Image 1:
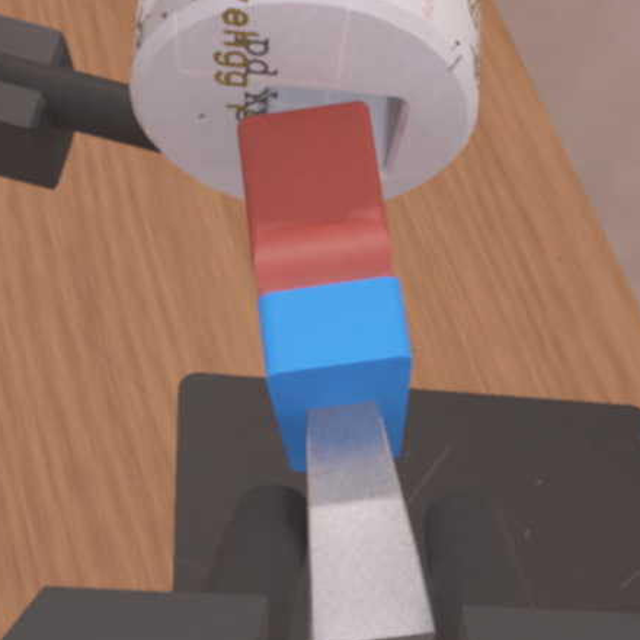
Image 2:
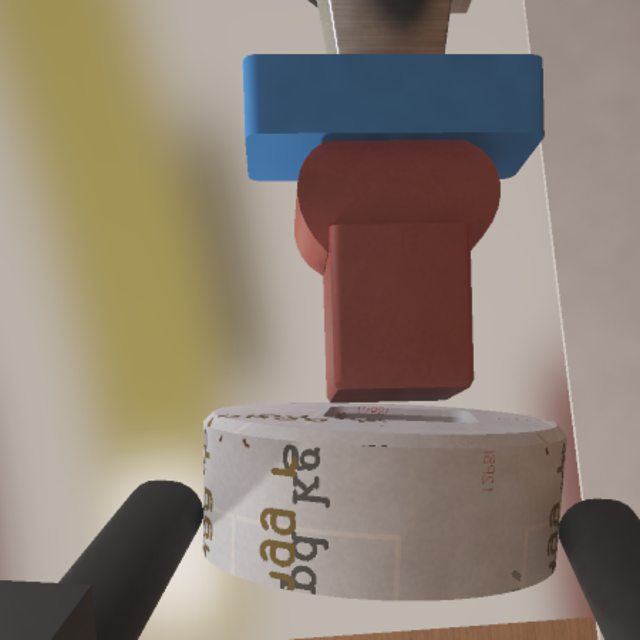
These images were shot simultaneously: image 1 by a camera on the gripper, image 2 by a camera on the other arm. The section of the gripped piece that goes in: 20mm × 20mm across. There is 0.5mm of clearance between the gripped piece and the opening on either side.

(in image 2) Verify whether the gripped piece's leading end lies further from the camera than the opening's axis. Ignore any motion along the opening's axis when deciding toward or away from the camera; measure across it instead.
no
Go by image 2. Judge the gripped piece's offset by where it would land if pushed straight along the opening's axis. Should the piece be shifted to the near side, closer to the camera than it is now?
No
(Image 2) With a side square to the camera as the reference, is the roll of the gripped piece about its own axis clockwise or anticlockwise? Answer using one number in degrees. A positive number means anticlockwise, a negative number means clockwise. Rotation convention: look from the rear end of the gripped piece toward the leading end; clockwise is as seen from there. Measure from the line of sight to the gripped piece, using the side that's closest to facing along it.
8
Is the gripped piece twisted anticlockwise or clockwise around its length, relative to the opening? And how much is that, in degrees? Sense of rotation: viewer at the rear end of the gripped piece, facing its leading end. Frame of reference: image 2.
7° anticlockwise
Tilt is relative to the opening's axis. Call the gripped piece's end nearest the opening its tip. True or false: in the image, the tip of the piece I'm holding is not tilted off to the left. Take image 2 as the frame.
True
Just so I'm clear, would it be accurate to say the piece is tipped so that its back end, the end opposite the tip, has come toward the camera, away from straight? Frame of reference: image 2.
No
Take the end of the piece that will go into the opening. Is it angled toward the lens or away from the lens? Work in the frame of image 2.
Toward the lens
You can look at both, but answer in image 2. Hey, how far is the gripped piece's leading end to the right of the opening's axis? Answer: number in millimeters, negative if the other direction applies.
-0.8
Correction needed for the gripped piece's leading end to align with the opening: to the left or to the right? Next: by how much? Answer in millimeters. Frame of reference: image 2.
0.8 mm right
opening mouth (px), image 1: (329, 137)
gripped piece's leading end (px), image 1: (305, 149)
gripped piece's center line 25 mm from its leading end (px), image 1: (324, 290)
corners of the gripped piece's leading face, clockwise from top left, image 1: (238, 117), (365, 99), (364, 177), (253, 193)
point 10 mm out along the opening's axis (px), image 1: (326, 194)
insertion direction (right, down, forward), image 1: [0.05, -0.98, 0.19]
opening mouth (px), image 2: (400, 413)
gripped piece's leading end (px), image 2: (395, 395)
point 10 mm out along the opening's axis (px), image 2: (403, 348)
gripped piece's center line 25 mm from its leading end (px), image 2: (391, 229)
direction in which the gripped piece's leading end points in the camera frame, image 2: [0.03, 1.00, 0.03]
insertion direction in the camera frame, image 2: [-0.03, 0.98, 0.20]
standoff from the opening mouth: 3.1 mm
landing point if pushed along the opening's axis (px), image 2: (394, 415)
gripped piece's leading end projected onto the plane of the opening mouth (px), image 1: (306, 132)
